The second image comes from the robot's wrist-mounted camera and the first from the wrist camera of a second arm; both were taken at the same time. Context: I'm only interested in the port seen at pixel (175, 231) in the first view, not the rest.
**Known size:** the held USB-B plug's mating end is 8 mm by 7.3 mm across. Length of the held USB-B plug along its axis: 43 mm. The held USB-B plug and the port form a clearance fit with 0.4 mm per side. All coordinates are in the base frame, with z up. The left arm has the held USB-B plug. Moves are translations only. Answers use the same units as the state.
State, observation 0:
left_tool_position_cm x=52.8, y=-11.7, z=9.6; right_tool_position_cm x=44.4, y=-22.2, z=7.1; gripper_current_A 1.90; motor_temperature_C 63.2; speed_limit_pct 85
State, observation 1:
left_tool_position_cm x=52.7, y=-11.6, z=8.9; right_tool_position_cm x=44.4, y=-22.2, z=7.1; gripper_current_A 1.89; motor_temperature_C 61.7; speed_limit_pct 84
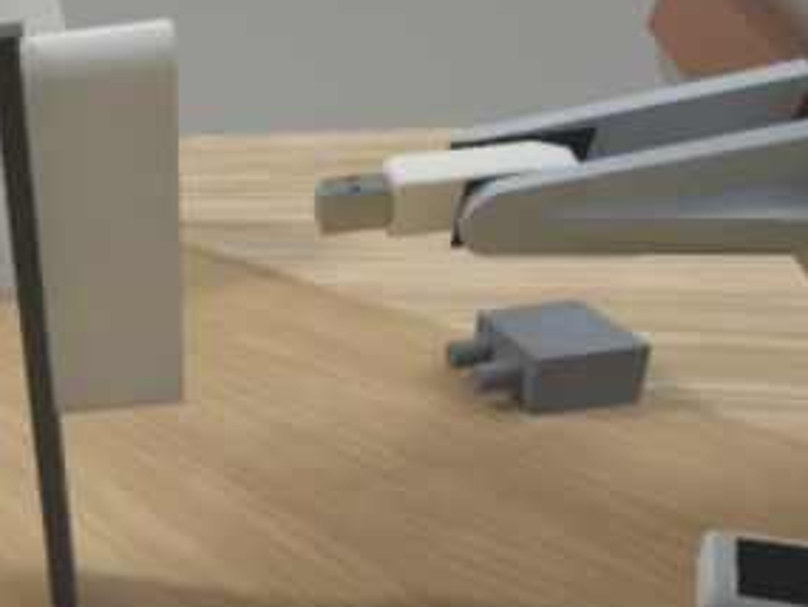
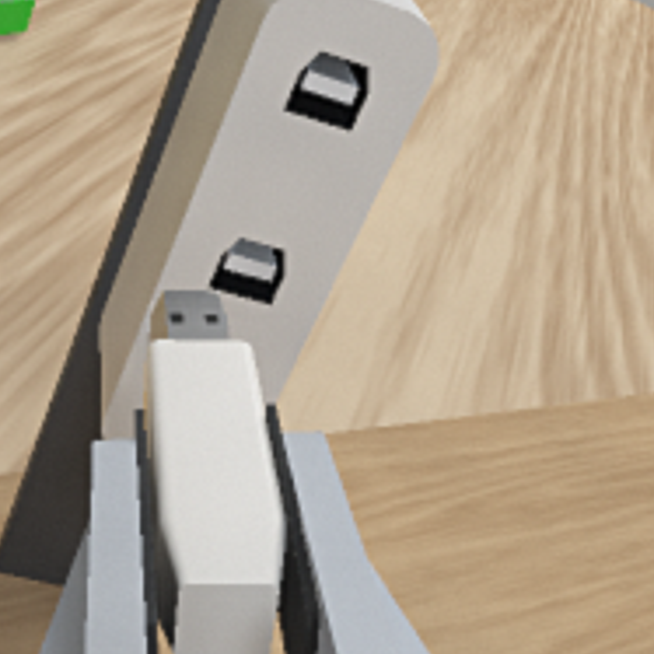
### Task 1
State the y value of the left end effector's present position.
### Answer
-11.6 cm
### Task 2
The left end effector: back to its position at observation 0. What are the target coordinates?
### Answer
x=52.8, y=-11.7, z=9.6
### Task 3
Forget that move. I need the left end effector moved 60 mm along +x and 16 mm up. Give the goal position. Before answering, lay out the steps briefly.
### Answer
Now at x=52.7, y=-11.6, z=8.9
Move by x=6.0, y=0.0, z=1.6
x: 52.7 + 6.0 = 58.7
y: -11.6 + 0.0 = -11.6
z: 8.9 + 1.6 = 10.5
Final answer: x=58.7, y=-11.6, z=10.5
